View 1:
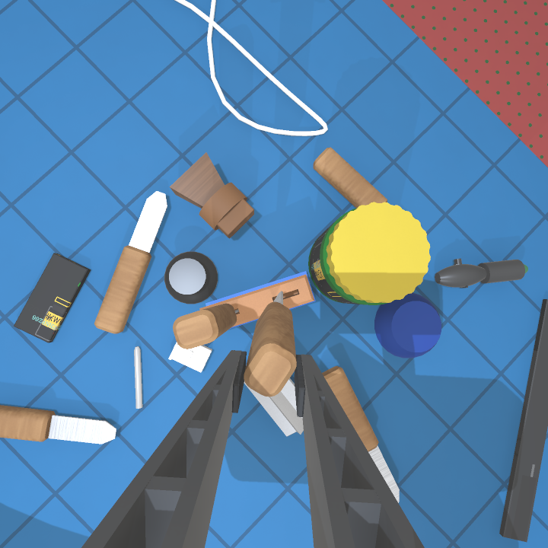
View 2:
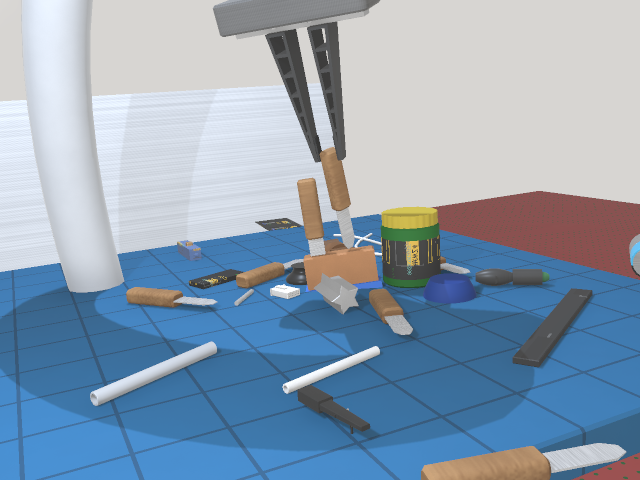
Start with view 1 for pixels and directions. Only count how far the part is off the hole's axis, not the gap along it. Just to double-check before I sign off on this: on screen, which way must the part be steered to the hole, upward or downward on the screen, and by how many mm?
Upward, 1.7 mm

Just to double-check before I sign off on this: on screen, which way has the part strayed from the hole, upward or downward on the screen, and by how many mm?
Downward, 1.7 mm

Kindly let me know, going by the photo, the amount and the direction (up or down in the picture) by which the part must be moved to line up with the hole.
Up, 1.7 mm

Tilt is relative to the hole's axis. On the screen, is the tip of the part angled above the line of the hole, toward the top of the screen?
Yes

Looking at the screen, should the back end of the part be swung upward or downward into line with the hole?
upward

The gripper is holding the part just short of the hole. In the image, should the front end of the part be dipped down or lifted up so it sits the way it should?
down

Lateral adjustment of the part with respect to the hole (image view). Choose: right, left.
Right

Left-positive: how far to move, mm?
-6.2 mm

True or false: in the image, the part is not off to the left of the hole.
False

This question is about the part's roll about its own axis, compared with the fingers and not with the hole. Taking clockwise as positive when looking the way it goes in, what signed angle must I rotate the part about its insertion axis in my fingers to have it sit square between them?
-29°

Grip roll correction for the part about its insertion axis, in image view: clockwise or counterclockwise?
counterclockwise

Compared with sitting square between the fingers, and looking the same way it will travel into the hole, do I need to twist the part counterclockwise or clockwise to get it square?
counterclockwise

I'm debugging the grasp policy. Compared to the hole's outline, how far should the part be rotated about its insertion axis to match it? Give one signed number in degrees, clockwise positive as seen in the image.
40°

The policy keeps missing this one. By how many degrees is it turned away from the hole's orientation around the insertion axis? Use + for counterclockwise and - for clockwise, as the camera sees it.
40°
